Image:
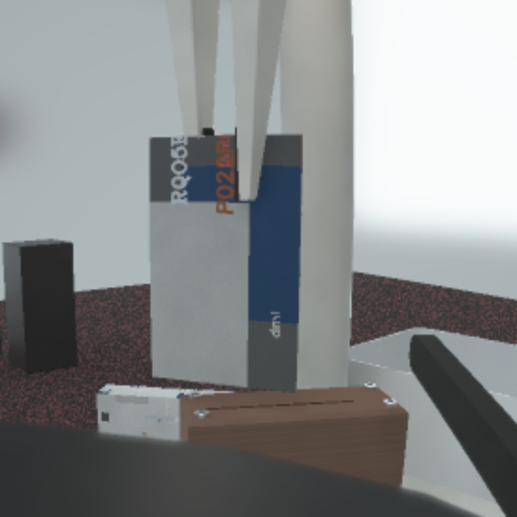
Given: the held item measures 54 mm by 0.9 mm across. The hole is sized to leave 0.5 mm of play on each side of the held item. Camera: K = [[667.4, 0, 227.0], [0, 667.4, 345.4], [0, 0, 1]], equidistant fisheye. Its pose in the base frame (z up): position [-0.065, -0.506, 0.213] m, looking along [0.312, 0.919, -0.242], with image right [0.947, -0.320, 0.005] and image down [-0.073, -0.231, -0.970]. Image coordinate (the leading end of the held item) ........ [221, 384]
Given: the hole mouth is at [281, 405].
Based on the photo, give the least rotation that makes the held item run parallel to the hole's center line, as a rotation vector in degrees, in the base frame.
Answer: [0, 0, 0]

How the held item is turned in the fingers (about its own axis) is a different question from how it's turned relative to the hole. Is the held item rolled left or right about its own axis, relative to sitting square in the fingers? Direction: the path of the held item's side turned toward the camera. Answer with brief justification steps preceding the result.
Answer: Across its leading end, its midline runs from [156, 377] to [292, 392]
Square in the fingers, that would run from [170, 371] to [281, 399]
So it's rolled about 20° right
Final answer: right

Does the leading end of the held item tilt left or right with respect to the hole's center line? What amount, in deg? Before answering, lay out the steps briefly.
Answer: Leading end at [221, 384]
50 mm back along its center line: [222, 241]
If it were straight, that would be at [222, 241]
The difference has a component of 0.0 px left
At about 2.98 px/mm, that's 0.0 / 2.98 = 0.0 mm
Its top leans asin(0.0 / 50) = 0° that way
Final answer: 0°

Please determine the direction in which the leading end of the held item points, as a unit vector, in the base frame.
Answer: [0.00, 0.00, -1.00]

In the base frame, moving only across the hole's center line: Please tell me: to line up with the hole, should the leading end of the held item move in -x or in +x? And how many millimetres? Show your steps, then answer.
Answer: Move right ≈ 21.3 mm, along [0.93, -0.36, 0.00]
Move away from the camera ≈ 4.9 mm, along [0.36, 0.93, 0.00]
x: 21.3 × 0.93 + 4.9 × 0.36 = 21.6 mm
Final answer: +x, 21.6 mm

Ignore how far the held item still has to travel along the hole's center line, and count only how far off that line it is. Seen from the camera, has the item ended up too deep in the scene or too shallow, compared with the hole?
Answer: Too shallow

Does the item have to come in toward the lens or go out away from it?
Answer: out

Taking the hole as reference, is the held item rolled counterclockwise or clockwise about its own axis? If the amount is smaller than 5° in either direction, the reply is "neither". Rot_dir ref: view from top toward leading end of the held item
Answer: clockwise

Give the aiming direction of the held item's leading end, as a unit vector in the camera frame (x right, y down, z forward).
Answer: [0.00, 0.97, 0.24]

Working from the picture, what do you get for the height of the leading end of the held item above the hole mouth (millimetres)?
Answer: 9.0 mm

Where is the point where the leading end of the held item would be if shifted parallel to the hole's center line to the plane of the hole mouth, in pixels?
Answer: [221, 408]
